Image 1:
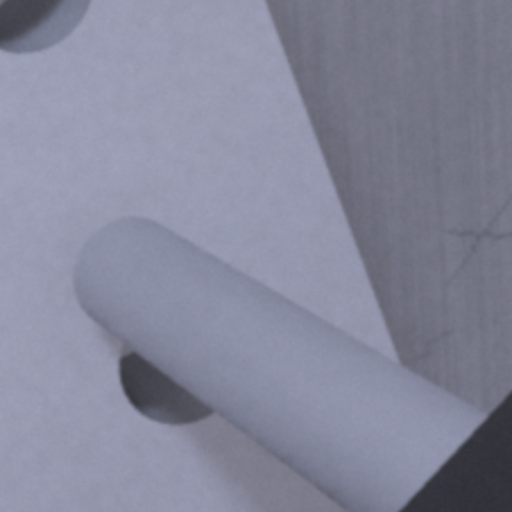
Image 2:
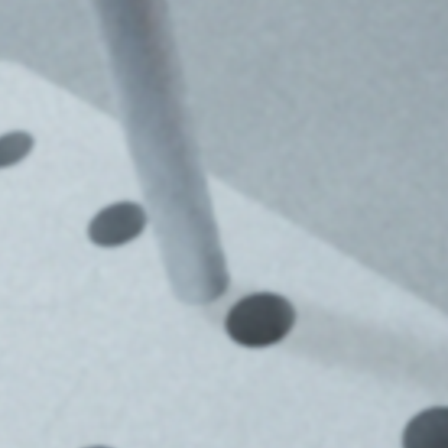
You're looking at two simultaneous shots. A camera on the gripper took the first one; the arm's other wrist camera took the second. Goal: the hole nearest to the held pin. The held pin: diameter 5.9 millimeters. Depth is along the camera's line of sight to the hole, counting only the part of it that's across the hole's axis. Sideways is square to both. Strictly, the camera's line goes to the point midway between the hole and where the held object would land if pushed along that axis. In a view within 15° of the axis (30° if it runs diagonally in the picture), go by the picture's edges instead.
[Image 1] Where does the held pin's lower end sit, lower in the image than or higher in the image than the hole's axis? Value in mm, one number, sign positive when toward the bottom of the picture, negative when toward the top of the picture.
-5
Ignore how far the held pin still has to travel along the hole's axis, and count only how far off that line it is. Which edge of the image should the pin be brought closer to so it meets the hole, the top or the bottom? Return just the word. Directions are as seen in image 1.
bottom
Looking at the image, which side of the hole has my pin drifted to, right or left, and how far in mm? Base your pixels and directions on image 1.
Left, 4 mm
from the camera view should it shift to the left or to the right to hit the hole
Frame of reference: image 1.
to the right
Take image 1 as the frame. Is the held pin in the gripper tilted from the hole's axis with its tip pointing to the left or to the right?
Left
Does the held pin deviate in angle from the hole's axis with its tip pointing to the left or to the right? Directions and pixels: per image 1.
Left
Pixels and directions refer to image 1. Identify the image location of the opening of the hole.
(182, 362)
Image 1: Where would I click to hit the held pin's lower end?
(126, 272)
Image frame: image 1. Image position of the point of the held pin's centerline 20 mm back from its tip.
(277, 372)
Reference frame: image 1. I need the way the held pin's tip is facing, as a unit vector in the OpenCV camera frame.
[-0.20, -0.32, 0.92]
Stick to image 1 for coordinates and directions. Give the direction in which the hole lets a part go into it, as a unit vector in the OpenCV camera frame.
[-0.17, -0.33, 0.93]
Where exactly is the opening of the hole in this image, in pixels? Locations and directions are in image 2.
(260, 319)
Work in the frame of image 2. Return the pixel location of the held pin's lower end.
(200, 284)
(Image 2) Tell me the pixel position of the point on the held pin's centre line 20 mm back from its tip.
(157, 125)
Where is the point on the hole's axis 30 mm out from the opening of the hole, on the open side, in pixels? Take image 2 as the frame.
(194, 67)
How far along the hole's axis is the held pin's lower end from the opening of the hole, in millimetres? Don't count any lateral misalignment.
2 mm
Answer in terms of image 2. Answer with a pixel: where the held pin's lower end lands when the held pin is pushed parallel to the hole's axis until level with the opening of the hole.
(204, 296)
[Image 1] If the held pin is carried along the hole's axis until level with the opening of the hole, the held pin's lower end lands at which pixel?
(116, 264)
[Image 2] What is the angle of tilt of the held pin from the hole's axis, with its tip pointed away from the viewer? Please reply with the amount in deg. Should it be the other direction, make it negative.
0
